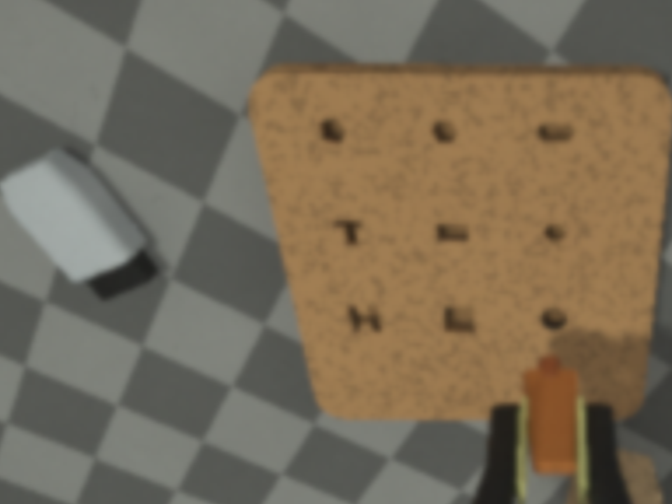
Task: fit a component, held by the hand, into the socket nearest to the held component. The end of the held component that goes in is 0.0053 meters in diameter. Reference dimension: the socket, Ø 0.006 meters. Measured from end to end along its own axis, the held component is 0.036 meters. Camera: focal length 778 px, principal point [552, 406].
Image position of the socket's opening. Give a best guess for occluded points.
[553, 319]
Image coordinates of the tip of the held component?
[549, 363]
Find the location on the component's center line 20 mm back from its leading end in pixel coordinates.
[552, 417]
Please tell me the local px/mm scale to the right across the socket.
4.1
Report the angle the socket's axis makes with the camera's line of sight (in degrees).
32.4°
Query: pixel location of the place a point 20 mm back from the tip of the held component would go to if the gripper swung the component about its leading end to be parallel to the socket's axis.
[550, 420]
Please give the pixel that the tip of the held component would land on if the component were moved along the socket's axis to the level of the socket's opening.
[549, 323]
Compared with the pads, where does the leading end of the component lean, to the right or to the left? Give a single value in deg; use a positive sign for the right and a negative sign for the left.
-1.7
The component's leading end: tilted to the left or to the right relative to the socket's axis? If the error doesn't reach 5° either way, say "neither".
neither
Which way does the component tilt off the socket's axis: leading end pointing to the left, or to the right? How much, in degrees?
left, 1.3°
